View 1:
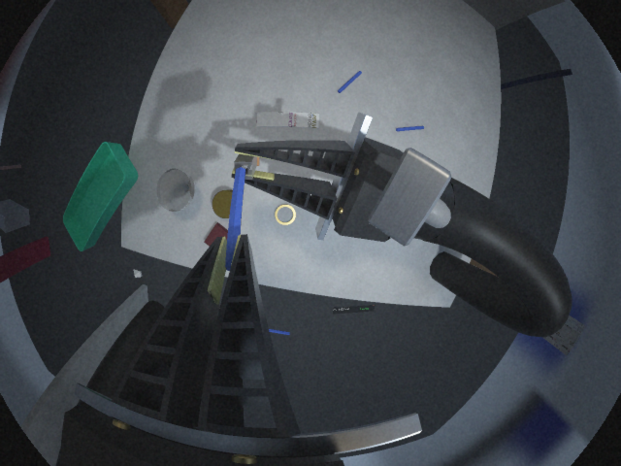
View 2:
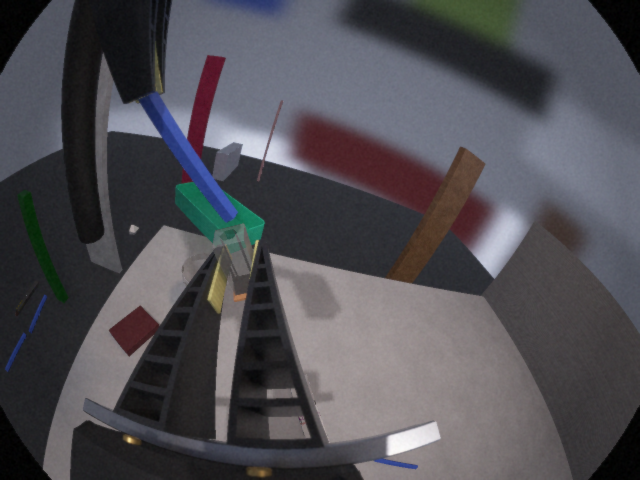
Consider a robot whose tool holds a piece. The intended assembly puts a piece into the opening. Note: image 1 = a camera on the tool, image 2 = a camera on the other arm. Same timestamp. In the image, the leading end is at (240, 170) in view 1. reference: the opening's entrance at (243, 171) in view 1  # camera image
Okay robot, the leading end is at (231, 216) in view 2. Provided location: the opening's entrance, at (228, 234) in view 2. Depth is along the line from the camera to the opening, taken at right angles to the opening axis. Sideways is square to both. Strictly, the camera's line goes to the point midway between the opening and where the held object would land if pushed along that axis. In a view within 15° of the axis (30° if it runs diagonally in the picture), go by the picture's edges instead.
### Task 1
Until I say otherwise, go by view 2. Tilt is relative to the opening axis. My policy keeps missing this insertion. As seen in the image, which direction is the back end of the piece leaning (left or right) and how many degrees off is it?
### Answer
Left, 17 degrees
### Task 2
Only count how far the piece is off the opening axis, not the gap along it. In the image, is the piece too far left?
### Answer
No
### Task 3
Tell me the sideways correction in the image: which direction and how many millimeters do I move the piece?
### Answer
Left, 3.4 mm
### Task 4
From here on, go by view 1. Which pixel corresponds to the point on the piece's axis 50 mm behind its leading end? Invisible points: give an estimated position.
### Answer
(233, 236)
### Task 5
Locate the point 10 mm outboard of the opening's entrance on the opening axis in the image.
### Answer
(240, 177)
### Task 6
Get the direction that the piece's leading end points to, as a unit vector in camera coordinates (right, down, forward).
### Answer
[-0.13, -0.83, 0.54]
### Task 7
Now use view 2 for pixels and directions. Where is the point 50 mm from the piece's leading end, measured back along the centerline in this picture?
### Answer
(153, 105)
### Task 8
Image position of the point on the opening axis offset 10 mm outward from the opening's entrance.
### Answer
(220, 213)
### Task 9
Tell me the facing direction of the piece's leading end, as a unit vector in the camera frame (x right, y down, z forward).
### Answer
[0.33, 0.64, 0.70]
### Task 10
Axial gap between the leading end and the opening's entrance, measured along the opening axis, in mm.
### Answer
7.6 mm
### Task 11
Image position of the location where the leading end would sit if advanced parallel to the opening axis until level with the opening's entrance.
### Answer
(236, 232)
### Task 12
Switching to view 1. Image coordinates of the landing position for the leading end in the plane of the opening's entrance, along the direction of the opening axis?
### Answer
(242, 166)
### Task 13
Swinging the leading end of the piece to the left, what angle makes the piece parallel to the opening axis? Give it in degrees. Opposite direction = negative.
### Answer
-11
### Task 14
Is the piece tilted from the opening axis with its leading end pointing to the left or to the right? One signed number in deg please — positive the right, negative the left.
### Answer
-11
